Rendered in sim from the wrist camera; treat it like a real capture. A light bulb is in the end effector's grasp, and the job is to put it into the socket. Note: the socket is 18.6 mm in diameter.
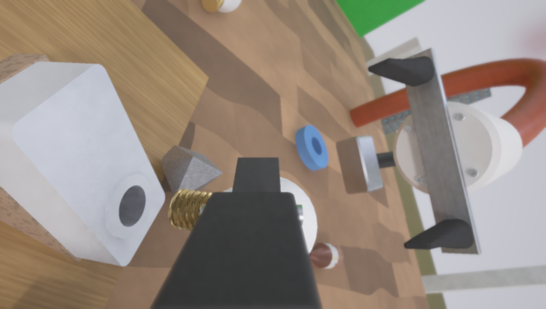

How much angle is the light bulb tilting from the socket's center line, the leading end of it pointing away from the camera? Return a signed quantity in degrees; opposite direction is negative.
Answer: 4
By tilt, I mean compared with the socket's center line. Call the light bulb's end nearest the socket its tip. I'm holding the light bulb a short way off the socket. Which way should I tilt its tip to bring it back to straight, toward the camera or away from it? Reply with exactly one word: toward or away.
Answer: toward
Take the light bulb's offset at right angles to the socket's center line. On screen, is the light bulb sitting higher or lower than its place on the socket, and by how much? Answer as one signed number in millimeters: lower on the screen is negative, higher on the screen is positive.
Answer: +2 mm
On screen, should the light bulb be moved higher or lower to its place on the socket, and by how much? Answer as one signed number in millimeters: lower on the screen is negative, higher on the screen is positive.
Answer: -2 mm
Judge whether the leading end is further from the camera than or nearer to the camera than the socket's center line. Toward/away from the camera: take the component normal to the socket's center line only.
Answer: nearer
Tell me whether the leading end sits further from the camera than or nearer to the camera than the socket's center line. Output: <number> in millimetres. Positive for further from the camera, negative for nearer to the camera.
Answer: -3
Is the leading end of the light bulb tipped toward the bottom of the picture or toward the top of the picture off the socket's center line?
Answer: up
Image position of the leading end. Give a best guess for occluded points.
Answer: [179, 207]
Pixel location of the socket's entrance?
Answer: [133, 205]
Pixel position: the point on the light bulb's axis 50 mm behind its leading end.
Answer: [295, 229]
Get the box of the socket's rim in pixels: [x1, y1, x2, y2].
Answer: [118, 185, 145, 226]
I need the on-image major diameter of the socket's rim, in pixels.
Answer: 43 px
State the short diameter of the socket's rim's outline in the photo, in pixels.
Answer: 25 px
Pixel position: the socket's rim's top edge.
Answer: [138, 185]
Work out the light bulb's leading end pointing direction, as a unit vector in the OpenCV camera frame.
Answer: [-0.96, -0.11, 0.26]
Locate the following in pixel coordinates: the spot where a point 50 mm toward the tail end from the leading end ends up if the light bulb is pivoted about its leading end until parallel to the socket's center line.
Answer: [296, 225]
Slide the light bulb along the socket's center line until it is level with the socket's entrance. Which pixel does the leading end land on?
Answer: [129, 200]
